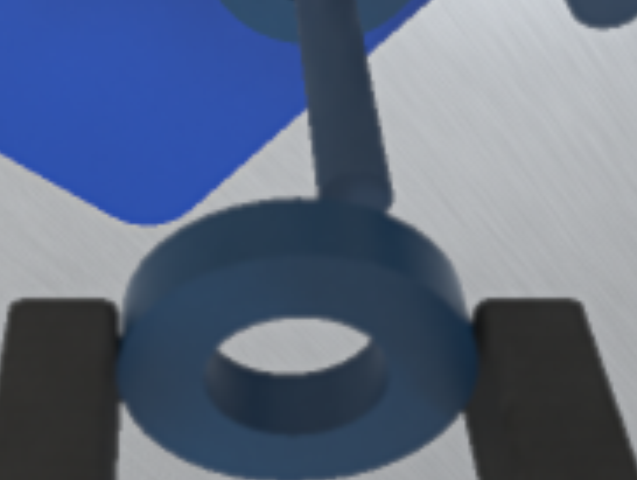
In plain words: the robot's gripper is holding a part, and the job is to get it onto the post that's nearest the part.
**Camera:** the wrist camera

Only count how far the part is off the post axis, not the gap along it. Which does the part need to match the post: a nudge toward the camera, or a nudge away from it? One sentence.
It needs a nudge away from the camera.

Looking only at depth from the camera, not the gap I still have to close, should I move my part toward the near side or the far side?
Toward the far side.

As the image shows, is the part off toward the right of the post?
No

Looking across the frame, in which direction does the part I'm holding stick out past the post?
To the left.

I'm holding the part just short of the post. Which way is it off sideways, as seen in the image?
Left.
